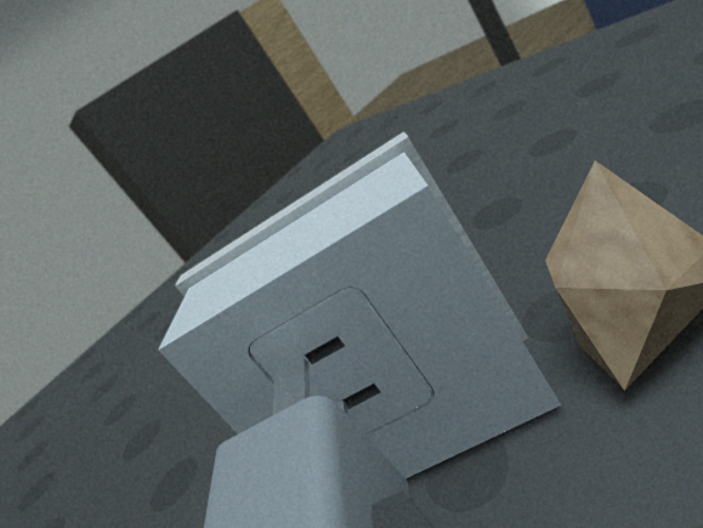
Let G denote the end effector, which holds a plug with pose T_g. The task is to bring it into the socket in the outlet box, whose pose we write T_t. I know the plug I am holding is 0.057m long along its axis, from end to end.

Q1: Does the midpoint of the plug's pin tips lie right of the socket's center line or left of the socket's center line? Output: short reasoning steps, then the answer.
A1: Tip at [311, 388], socket at [343, 373]
Gap along the axis ≈ 3.2 mm
Pushed straight in, it lands at [312, 376]
Its miss has a component of 31.4 px left
Scale that way ≈ 5.31 px/mm
Offset = 31.4 / 5.31 = 5.9 mm
Final answer: Left
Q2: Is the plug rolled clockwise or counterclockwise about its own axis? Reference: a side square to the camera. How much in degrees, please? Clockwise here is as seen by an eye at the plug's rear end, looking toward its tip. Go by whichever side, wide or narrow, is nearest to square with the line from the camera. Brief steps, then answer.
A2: Across its tip, its midline runs from [297, 395] to [326, 380]
Square to the camera, that would run from [294, 388] to [329, 387]
So it's rolled about 33° counterclockwise
Final answer: 33° counterclockwise
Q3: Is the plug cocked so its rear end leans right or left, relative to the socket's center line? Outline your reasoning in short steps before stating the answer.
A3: Tip at [311, 388]
20 mm back along its center line: [316, 486]
If it were straight, that would be at [310, 479]
The difference has a component of 5.2 px right
At about 6.82 px/mm, that's 5.2 / 6.82 = 0.8 mm
Its rear end leans asin(0.8 / 20) = 2° that way, so its tip points left
Final answer: Right
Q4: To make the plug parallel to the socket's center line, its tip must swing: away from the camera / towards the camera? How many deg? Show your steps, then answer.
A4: Tip at [311, 388]
20 mm back along its center line: [316, 486]
If it were straight, that would be at [310, 479]
The difference has a component of 8.4 px away from the camera
At about 5.02 px/mm, that's 8.4 / 5.02 = 1.7 mm
Its rear end leans asin(1.7 / 20) = 5° that way, so its tip points towards the camera
Final answer: 5° away
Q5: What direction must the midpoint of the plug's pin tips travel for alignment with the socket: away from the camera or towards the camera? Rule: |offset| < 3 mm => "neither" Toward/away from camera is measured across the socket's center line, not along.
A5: neither
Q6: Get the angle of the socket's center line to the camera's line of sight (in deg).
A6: 38
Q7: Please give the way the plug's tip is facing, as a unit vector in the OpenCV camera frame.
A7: [-0.04, -0.46, 0.89]
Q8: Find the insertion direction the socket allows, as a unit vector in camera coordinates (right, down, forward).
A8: [0.00, -0.38, 0.92]
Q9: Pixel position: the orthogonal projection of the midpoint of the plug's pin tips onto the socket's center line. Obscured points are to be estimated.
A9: [344, 385]
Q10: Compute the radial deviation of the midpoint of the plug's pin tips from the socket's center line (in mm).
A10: 5.9
